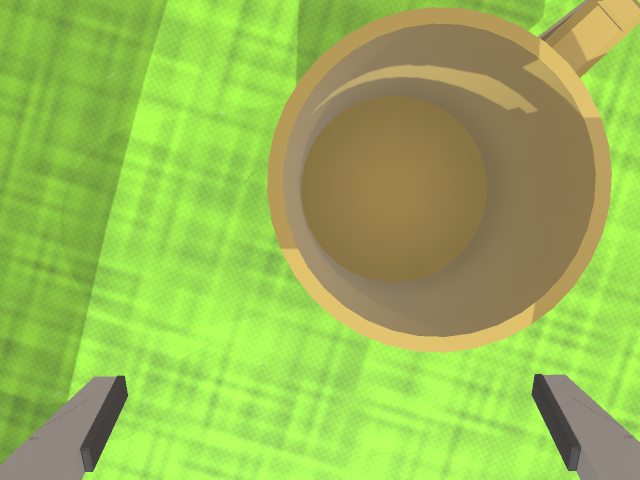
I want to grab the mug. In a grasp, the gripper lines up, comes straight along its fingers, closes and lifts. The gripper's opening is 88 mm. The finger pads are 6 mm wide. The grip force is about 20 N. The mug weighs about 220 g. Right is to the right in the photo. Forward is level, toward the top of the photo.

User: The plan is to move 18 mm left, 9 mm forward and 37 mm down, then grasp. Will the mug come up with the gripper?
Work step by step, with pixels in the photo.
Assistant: Open fingertips: (102, 314) and (422, 312)
Their height above the table: 65 mm
Way in: a finger hits the mug at (432, 333).
Answer: No

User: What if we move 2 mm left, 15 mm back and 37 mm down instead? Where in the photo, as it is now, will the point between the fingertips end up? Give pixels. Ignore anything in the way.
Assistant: (321, 398)

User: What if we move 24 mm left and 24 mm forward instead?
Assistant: (216, 273)

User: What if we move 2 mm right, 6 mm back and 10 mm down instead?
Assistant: (336, 397)

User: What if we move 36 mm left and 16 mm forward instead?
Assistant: (161, 310)

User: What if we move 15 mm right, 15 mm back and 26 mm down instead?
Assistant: (388, 411)

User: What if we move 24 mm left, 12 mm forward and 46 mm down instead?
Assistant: (245, 297)
